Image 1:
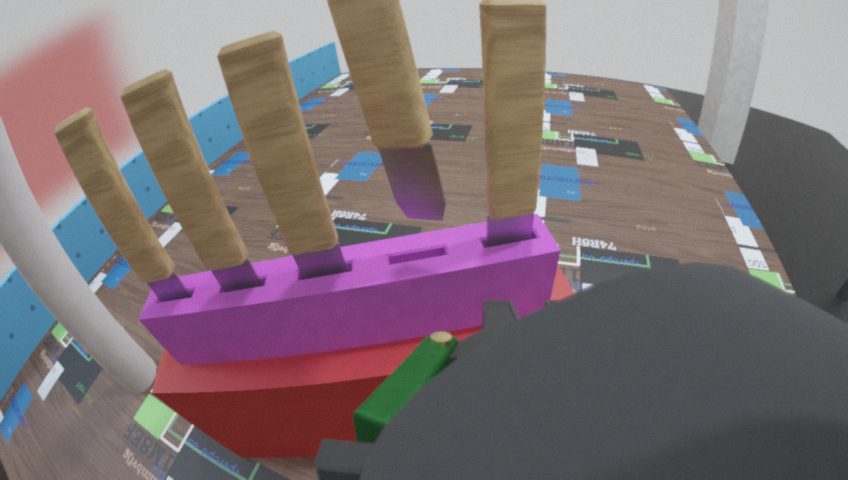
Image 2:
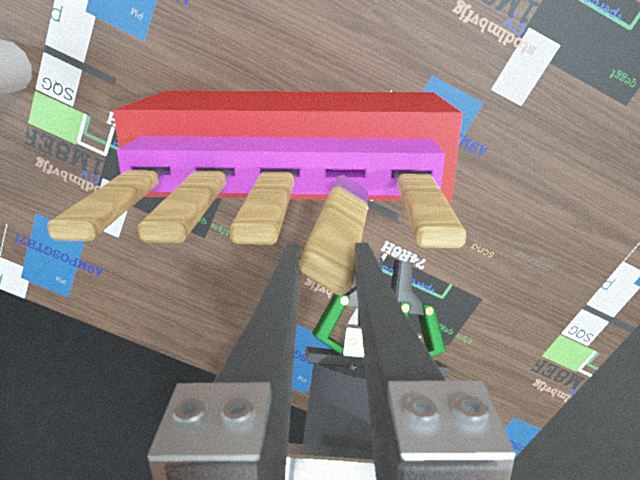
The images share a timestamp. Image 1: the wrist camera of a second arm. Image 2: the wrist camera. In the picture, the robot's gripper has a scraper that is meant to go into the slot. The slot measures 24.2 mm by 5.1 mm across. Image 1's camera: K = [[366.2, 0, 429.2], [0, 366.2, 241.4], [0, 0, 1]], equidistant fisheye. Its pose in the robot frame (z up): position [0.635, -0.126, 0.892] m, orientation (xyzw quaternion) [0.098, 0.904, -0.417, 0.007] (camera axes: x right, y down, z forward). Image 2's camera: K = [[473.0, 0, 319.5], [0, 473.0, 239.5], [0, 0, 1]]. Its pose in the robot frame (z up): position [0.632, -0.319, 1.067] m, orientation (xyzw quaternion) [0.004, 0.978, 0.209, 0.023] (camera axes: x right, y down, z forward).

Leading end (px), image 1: [425, 219]
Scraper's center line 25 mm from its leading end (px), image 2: [349, 196]
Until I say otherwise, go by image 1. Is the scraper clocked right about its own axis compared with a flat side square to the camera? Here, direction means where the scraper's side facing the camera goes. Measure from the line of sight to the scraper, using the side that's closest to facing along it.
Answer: No
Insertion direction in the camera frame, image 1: [0.10, 0.75, 0.65]
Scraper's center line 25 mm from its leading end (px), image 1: [409, 163]
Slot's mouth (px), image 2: [345, 173]
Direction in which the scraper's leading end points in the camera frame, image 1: [0.21, 0.73, 0.65]
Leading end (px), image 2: [354, 182]
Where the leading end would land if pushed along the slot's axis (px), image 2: [353, 173]
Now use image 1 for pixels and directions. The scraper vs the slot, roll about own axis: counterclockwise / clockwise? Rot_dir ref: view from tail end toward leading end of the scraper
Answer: Clockwise
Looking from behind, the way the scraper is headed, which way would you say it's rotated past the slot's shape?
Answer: Clockwise.
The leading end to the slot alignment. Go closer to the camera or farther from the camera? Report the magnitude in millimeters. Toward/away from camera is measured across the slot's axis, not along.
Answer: 0 mm
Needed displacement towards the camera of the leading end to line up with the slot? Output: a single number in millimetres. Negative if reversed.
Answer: 0
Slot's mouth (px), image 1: [417, 254]
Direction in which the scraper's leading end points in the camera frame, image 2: [0.16, -0.40, 0.90]
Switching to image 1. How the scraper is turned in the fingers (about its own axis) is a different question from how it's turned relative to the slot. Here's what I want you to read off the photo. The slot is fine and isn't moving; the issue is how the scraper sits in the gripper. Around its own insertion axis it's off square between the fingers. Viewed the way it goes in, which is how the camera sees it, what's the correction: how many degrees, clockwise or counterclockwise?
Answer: 31 degrees counterclockwise
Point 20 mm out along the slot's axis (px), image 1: [410, 215]
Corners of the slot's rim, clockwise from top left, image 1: [387, 255], [444, 245], [446, 253], [388, 263]
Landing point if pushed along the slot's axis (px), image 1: [429, 251]
